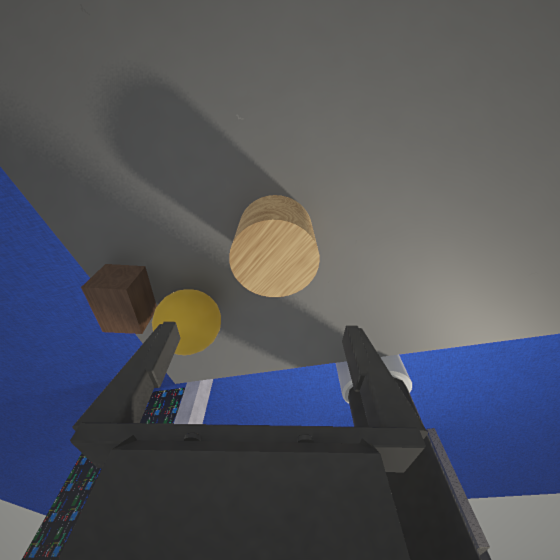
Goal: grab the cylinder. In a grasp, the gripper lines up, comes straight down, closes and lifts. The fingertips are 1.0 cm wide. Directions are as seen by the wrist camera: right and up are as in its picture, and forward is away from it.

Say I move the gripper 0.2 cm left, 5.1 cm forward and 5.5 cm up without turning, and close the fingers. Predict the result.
It's held firmly, and lifts cleanly.

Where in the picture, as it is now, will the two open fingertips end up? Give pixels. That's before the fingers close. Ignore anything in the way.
(203, 238) and (322, 241)

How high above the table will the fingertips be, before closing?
4.1 cm
